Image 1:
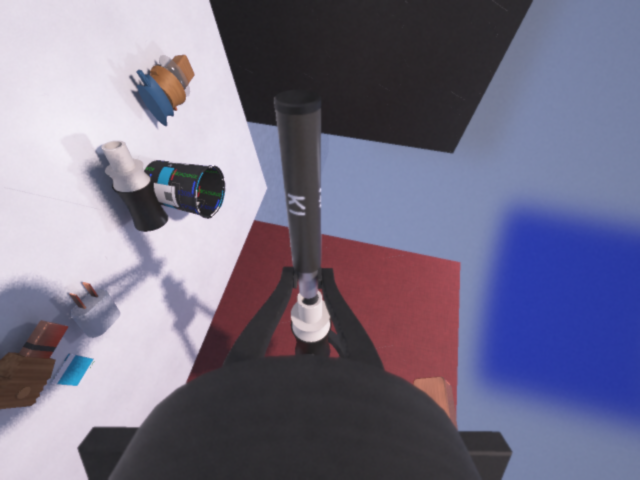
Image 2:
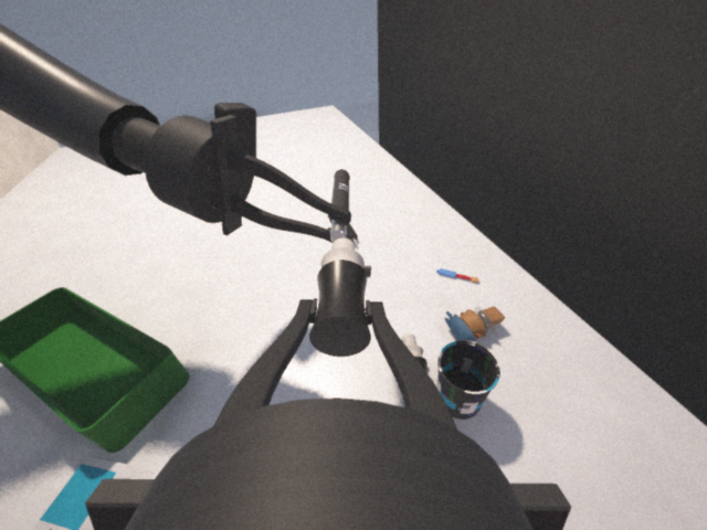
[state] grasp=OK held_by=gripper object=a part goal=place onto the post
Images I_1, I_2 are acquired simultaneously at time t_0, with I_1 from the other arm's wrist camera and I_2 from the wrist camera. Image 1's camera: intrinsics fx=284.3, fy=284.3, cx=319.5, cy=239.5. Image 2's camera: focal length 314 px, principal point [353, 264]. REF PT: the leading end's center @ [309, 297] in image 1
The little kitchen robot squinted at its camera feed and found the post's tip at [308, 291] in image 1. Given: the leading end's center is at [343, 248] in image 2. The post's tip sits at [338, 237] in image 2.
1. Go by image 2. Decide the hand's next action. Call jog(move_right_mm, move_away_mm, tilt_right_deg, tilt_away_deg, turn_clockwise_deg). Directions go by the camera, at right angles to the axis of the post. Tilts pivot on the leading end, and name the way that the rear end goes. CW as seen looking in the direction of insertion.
jog(-4.0, -0.3, 0, 0, 0)
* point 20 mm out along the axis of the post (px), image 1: [309, 308]
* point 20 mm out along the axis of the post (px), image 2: [337, 253]
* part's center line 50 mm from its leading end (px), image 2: [341, 295]
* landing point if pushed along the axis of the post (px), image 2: [343, 238]
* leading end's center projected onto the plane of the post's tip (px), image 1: [309, 286]
